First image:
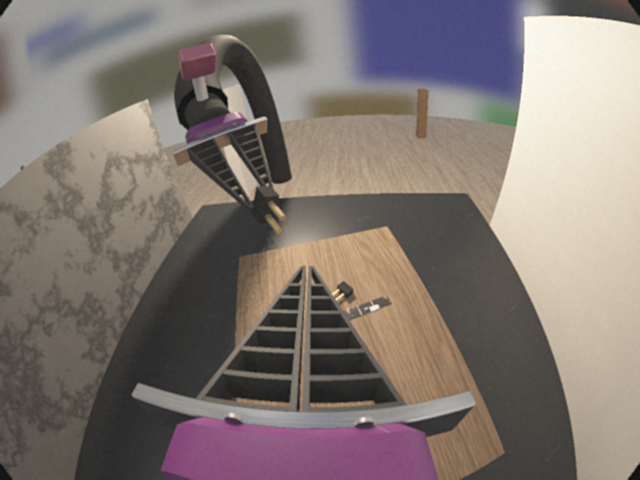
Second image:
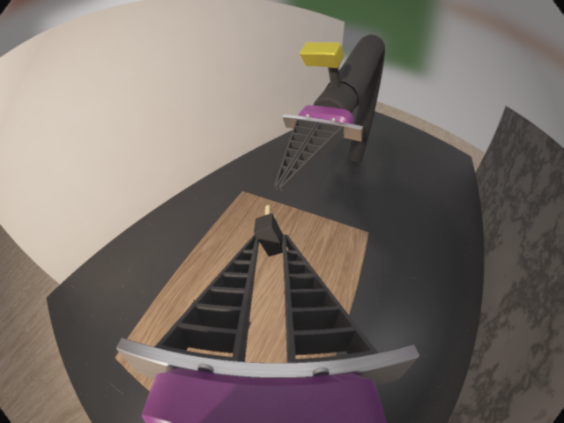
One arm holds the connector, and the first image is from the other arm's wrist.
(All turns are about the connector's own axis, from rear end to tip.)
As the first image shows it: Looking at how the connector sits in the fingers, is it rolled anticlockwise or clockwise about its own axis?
Clockwise
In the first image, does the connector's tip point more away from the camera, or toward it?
Toward
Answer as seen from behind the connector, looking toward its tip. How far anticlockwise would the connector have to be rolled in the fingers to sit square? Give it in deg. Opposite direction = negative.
-23
